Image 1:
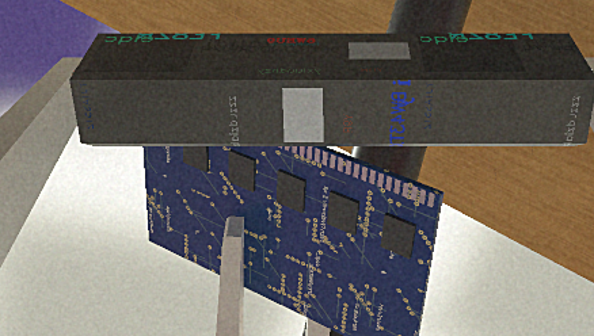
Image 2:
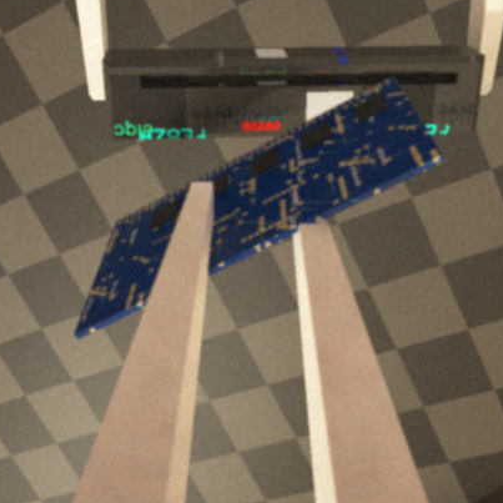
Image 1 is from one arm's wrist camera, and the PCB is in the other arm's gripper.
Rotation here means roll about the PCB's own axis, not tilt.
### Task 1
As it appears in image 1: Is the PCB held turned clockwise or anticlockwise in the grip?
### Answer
clockwise
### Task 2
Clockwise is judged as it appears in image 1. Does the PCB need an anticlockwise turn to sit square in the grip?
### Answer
yes
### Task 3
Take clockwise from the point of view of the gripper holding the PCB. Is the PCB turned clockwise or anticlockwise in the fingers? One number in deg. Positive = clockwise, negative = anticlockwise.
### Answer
-30
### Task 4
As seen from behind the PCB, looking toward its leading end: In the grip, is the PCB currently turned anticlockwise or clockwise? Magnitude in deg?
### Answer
30° anticlockwise
